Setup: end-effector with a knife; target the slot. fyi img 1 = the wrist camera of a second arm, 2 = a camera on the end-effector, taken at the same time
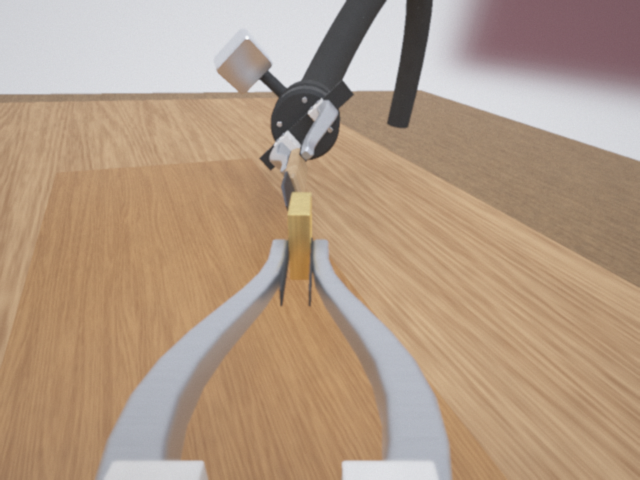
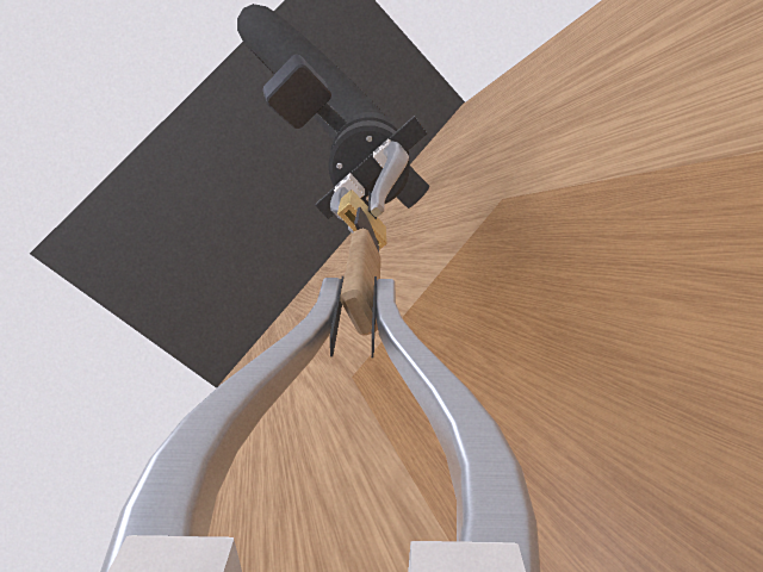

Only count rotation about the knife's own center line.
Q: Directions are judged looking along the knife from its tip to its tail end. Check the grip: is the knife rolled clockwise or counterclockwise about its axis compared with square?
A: Clockwise

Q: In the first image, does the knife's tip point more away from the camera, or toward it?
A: Toward

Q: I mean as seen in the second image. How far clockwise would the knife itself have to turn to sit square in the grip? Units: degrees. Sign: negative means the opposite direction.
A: 24

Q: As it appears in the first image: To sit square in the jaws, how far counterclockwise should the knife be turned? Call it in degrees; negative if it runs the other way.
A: 24
